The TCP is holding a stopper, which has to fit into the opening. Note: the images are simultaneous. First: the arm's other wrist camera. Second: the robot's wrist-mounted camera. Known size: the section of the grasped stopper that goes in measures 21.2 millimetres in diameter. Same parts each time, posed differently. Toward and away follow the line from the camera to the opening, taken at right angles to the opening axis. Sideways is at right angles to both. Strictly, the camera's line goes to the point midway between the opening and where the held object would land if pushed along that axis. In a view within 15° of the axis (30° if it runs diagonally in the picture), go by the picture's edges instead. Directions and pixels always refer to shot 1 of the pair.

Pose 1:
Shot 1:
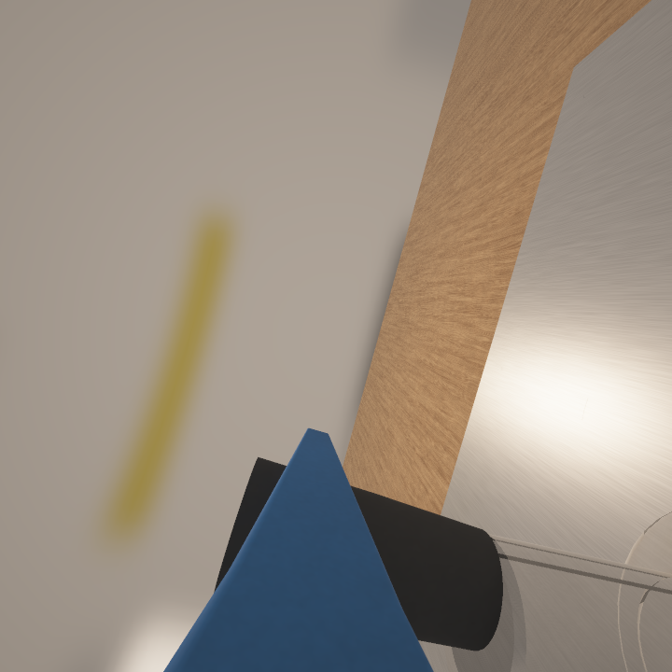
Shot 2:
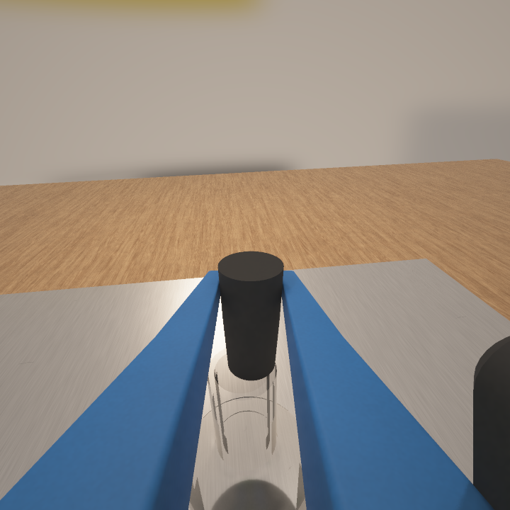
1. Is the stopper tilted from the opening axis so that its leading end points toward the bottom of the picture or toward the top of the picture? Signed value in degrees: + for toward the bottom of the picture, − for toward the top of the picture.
3
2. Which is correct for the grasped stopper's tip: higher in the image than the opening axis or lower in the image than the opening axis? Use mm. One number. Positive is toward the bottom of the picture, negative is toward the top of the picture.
-5.0
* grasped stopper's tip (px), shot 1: (473,584)
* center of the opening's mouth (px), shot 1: (476,618)
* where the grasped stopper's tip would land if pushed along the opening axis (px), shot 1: (476,585)

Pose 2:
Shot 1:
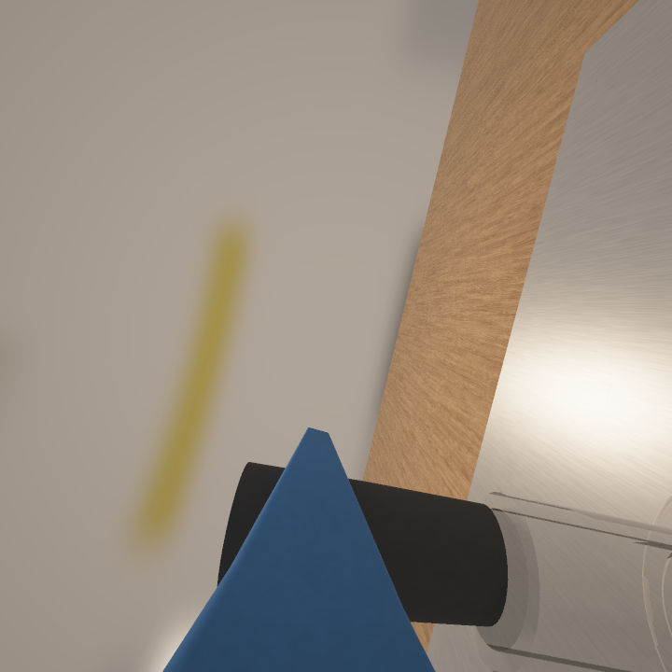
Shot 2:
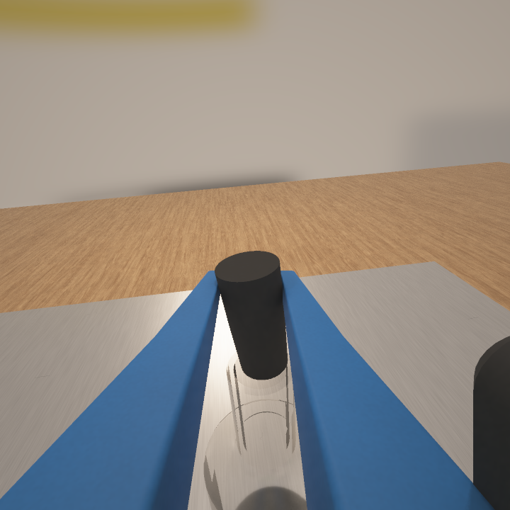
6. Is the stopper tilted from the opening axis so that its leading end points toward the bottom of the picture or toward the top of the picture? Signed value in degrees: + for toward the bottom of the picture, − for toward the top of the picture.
-3
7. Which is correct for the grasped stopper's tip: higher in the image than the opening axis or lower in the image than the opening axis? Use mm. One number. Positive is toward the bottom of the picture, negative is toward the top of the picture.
-1.7
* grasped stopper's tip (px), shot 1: (481,560)
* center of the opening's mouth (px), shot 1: (492,573)
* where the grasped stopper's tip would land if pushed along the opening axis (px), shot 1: (494,563)

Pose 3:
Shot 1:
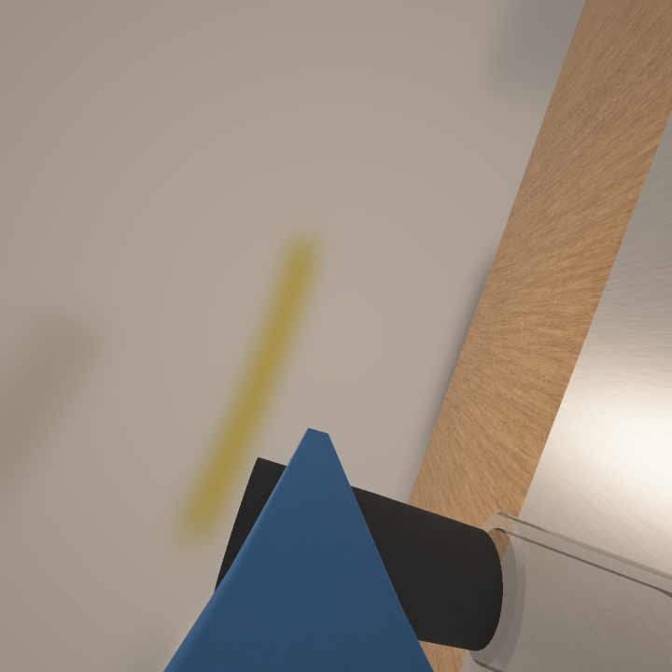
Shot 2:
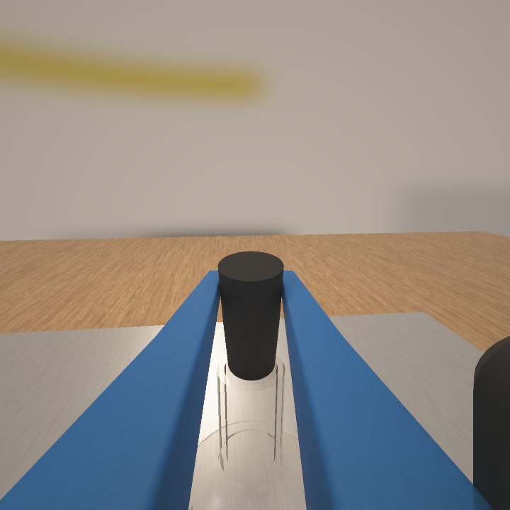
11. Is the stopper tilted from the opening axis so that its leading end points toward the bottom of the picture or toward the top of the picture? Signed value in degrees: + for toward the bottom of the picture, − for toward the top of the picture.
-6
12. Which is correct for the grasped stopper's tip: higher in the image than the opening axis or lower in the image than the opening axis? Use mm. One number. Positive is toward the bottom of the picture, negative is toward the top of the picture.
-0.1
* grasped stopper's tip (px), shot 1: (473,584)
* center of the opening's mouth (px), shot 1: (487,591)
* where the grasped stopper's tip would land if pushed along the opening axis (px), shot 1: (488,590)

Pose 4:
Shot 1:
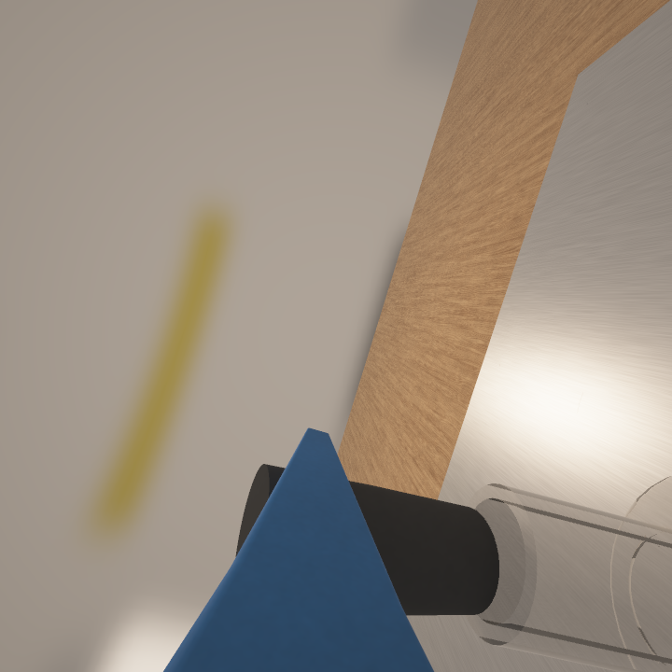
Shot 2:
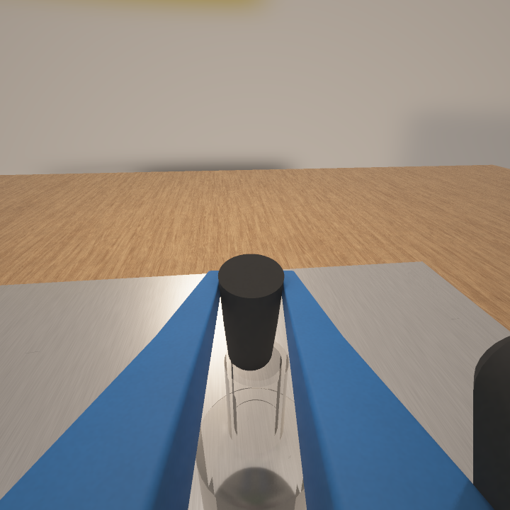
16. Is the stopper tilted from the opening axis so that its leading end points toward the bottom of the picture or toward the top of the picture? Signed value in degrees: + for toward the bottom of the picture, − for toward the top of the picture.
-5
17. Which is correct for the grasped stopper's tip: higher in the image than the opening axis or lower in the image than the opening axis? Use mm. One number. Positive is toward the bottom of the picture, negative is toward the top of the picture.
1.1
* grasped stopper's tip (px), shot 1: (465,557)
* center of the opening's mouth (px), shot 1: (489,556)
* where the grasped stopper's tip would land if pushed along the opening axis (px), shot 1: (480,560)

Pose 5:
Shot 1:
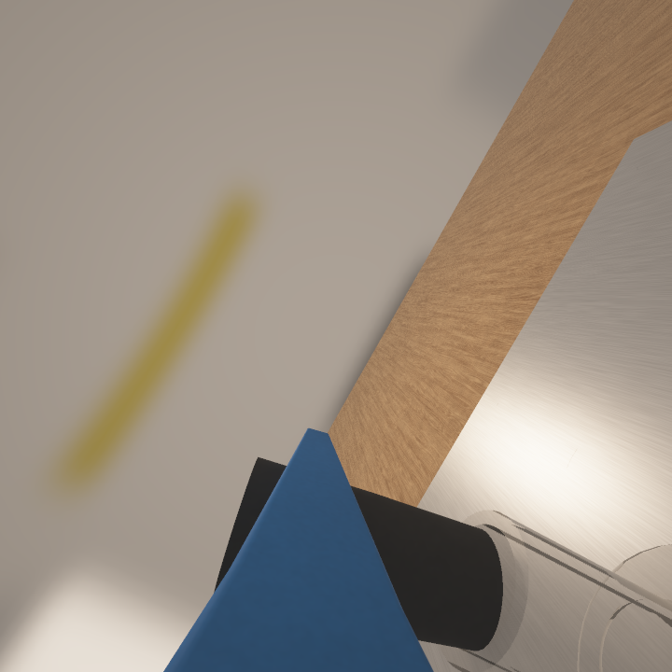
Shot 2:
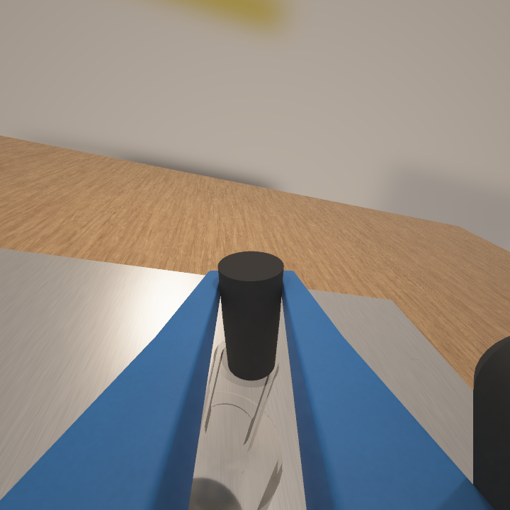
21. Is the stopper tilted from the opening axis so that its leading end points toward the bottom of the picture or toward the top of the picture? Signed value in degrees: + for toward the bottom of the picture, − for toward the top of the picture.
-11
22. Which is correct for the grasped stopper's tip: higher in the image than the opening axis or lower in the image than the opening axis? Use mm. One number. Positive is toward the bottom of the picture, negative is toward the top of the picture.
0.4
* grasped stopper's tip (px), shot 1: (473,584)
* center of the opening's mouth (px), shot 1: (474,582)
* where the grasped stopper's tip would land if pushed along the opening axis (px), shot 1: (485,590)

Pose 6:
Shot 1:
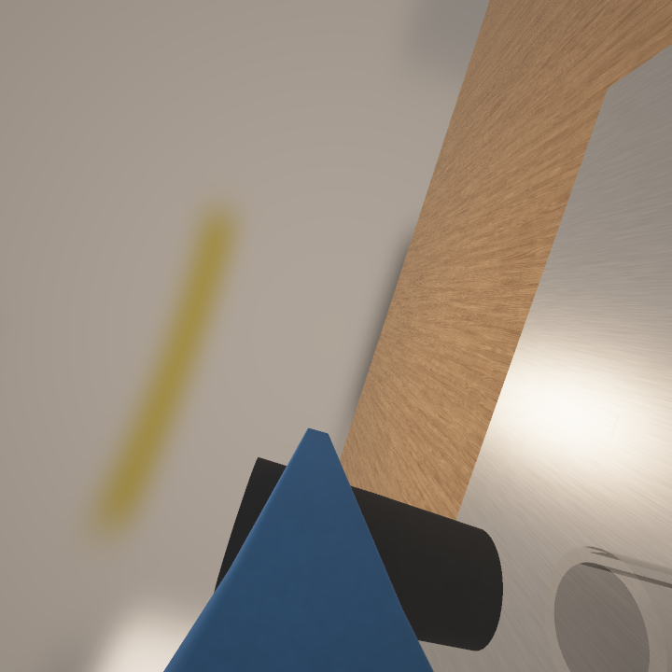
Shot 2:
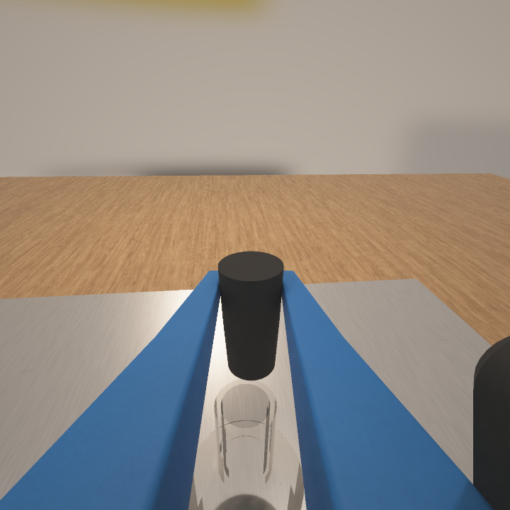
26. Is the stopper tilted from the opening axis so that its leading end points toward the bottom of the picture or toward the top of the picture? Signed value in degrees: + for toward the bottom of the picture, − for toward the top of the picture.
1
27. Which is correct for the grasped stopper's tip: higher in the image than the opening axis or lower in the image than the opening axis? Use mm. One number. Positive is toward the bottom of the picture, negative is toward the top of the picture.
-1.9
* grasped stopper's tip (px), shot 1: (473,584)
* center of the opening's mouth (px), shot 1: (595,627)
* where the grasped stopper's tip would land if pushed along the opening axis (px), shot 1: (599,617)
